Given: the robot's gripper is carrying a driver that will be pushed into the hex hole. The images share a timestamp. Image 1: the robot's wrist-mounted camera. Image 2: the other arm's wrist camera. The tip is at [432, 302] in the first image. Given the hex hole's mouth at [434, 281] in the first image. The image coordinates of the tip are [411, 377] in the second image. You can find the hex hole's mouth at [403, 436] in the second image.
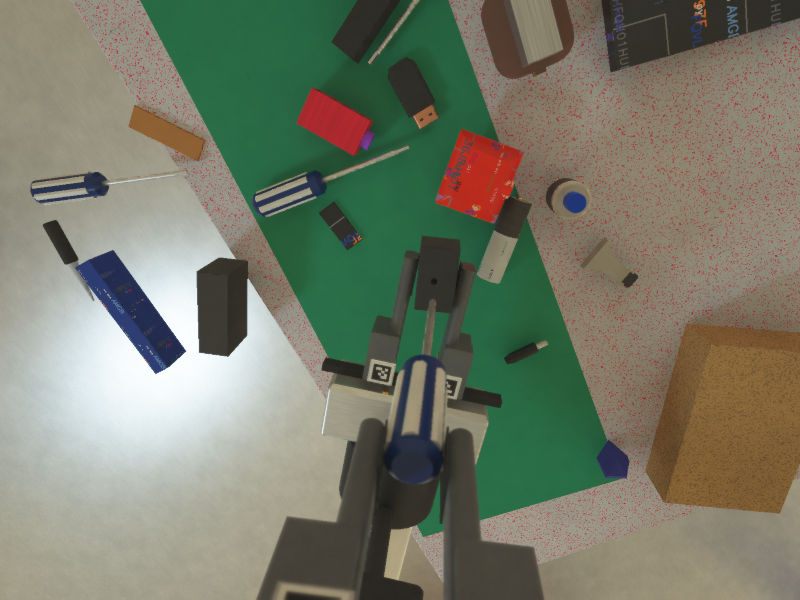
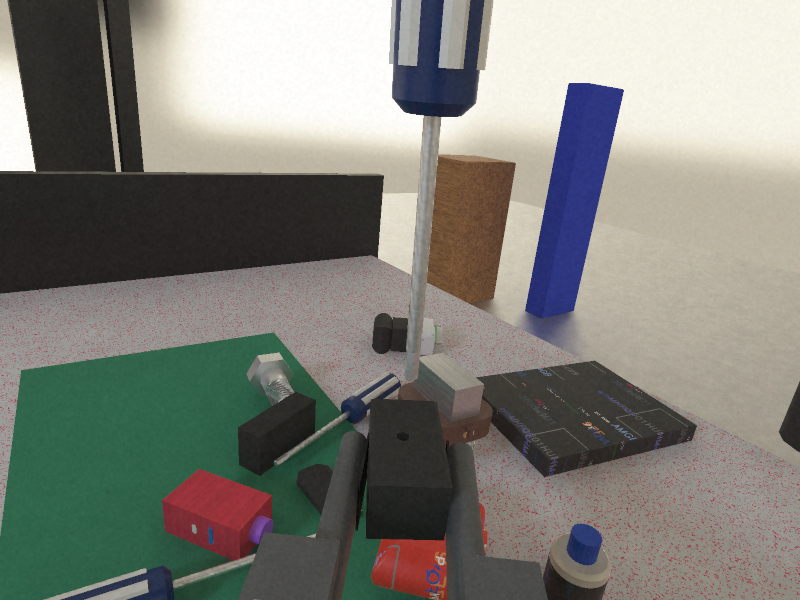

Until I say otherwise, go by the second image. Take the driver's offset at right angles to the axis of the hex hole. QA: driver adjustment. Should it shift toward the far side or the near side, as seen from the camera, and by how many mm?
Far side, 3 mm

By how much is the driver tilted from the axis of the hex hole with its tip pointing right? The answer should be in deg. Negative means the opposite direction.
1

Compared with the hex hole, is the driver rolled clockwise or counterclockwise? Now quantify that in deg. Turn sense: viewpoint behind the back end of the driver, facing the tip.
Hard to tell from this view: probably between 1 degree clockwise and 27 degrees counterclockwise. I'd look again from closer, or from another side.

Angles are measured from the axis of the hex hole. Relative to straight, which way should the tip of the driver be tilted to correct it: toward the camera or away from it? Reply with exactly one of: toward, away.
toward

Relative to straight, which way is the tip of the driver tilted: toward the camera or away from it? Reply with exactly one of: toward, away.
away
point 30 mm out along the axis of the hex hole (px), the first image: [433, 300]
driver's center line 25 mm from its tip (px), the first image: [430, 321]
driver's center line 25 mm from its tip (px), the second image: [417, 303]
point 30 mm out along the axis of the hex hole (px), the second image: [411, 357]
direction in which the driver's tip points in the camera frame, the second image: [-0.06, 0.90, 0.44]
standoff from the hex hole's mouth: 25 mm
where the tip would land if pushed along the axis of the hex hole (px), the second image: [403, 443]
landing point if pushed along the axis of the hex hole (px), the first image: [433, 286]

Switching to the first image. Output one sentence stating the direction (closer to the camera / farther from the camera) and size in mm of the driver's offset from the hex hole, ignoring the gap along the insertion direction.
The driver is 3 mm farther from the camera.

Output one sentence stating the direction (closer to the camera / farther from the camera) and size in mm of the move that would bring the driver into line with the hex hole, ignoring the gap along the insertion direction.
Move it 3 mm closer to the camera.
